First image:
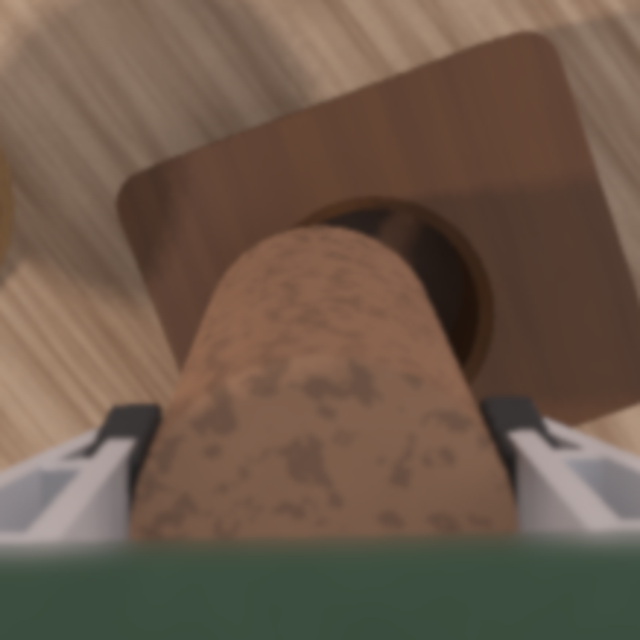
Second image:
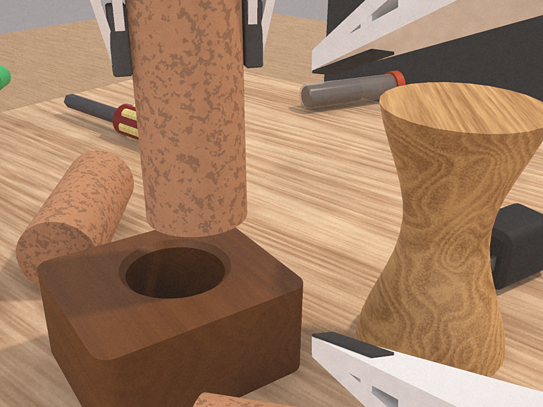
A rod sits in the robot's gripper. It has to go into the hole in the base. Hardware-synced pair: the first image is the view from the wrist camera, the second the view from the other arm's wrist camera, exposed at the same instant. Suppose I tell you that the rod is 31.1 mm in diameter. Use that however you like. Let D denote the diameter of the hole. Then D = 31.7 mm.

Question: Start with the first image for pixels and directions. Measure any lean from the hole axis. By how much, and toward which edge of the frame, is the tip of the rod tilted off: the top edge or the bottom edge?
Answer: 2.0° toward the top edge
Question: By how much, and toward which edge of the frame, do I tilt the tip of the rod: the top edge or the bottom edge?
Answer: 2.0° toward the bottom edge
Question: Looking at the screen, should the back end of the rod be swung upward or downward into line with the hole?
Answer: upward
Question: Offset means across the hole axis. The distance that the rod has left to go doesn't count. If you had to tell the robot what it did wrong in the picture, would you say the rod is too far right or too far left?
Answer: I'd say it's too far left.
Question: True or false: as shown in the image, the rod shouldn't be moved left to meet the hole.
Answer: True
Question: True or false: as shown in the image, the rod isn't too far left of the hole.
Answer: False
